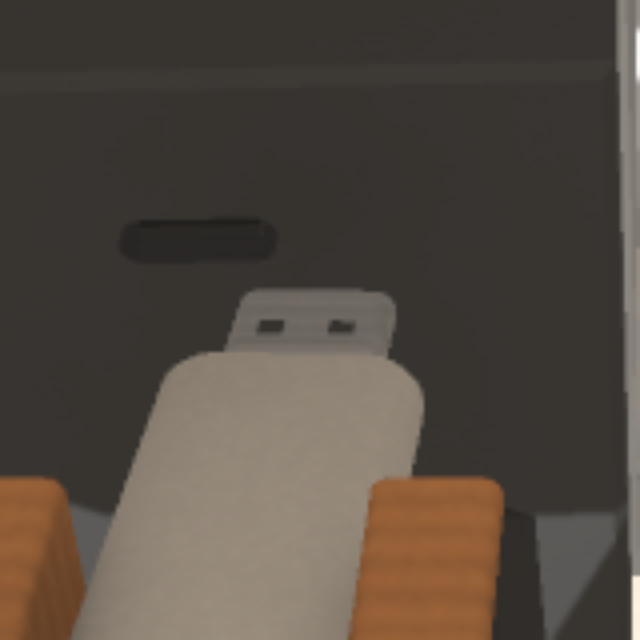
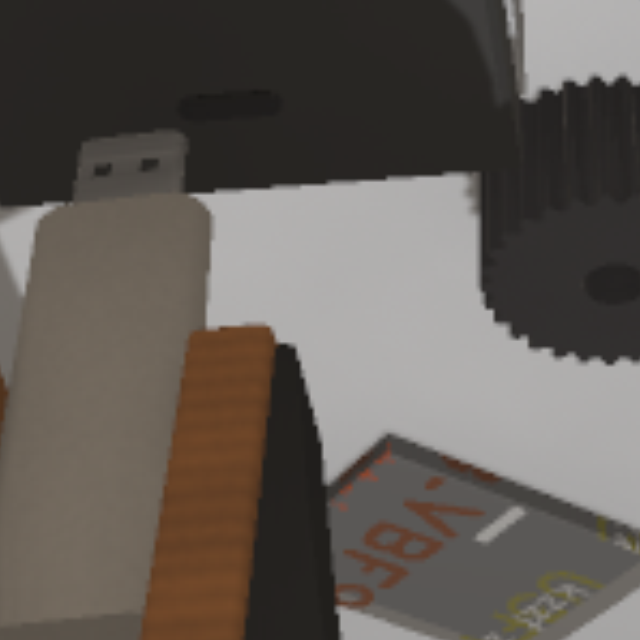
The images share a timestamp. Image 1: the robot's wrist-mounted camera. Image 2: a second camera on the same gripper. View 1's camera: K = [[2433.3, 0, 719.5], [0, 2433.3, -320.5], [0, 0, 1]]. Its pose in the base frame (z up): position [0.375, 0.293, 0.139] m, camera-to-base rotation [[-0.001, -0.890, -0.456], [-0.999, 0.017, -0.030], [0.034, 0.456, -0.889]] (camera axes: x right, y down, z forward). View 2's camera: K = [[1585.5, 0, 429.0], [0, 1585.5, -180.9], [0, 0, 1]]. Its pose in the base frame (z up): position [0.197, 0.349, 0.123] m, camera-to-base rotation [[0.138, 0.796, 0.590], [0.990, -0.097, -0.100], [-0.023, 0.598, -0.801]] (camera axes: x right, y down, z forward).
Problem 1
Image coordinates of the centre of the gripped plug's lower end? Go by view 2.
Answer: (134, 142)
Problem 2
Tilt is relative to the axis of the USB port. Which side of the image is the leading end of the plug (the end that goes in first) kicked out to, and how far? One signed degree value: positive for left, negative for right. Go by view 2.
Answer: 5°
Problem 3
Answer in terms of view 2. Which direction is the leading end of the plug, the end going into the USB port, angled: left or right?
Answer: left
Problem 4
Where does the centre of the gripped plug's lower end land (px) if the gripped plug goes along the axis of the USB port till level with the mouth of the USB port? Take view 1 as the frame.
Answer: (327, 254)
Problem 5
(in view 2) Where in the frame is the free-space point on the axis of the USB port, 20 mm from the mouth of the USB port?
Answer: (194, 318)
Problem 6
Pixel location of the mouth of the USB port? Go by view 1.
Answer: (198, 241)
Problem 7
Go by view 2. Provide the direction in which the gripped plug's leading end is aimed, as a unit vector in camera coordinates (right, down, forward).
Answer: [-0.05, -0.65, 0.76]
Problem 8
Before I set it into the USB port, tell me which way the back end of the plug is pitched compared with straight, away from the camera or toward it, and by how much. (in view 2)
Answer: Away from the camera by 3°
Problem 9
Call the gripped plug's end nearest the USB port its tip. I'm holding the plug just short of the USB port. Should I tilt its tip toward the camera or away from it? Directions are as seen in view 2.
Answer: Away from the camera.
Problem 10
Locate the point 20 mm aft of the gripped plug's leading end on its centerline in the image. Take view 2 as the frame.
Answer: (106, 378)
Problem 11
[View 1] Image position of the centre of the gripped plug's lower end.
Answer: (319, 307)
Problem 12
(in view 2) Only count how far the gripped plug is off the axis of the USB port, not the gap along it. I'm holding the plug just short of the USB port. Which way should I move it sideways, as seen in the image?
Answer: Right.
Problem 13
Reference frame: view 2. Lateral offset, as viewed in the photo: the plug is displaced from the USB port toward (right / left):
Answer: Left
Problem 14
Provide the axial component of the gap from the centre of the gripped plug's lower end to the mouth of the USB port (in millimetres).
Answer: 4.1
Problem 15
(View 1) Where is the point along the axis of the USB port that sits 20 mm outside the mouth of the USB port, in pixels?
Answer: (131, 524)
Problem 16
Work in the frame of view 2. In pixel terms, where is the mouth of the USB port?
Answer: (229, 106)
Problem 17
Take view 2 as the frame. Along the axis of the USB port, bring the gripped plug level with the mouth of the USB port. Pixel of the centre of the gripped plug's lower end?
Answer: (143, 103)
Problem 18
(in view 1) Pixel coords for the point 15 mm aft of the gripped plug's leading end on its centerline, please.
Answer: (263, 505)
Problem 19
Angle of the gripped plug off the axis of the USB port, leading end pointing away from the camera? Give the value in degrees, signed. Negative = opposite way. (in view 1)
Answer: 4
